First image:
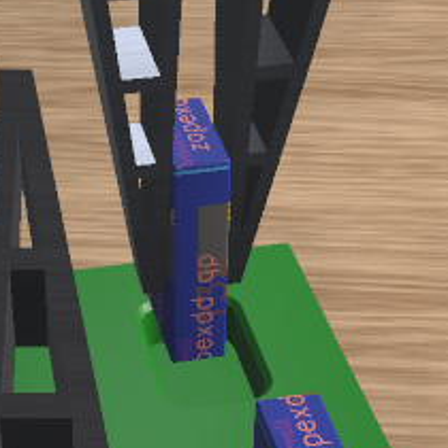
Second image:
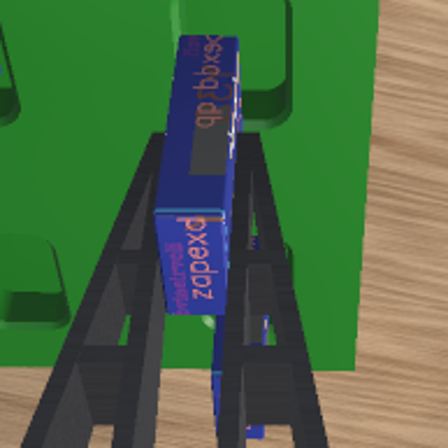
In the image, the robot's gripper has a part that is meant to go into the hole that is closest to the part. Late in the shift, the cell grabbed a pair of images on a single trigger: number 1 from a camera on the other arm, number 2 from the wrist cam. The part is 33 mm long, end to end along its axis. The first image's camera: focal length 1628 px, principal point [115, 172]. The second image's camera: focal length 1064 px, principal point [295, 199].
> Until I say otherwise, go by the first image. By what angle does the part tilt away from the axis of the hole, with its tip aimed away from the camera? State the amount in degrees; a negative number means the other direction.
0
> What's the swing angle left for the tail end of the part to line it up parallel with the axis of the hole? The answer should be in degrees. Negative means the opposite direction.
0
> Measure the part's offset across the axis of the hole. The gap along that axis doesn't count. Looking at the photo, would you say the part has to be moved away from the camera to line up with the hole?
Yes
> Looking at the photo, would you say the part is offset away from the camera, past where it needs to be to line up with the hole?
No
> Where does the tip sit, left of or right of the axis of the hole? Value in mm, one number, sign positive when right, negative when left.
-2.6
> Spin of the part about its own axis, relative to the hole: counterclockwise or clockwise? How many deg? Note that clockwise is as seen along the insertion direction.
0°
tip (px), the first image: [184, 323]
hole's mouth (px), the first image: [202, 347]
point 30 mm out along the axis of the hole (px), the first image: [204, 180]
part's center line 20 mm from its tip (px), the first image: [185, 211]
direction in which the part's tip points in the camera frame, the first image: [0.01, 0.84, 0.54]
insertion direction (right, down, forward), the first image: [0.02, 0.84, 0.54]
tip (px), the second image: [212, 85]
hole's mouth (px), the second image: [233, 60]
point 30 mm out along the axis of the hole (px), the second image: [220, 214]
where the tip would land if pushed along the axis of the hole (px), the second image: [214, 61]
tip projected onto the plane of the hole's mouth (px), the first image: [184, 351]
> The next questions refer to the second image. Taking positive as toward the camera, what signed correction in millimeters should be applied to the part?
+0.6 mm
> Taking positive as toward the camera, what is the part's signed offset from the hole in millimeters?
-0.6 mm
